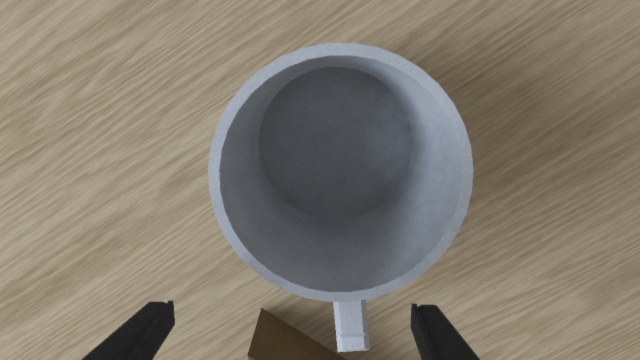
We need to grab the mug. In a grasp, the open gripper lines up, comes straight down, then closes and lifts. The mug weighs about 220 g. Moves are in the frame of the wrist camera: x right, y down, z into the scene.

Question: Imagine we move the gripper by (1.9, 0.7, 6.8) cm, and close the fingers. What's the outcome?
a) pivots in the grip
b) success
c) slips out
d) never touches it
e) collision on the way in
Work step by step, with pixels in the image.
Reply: Open fingertips: (266, 282) and (422, 284)
Their height above the table: 3.1 cm
Way in: clear.
The fingers overlap it by 4.0 cm from their tips.
Width at the pads: 1.1 cm
Once gripped, the pads press on it head-on.
Weight: about 220 g
Center of mass: (337, 169), 5.4 cm horizontally from the middle of where it's gripped
The pads can hold that.
Answer: b
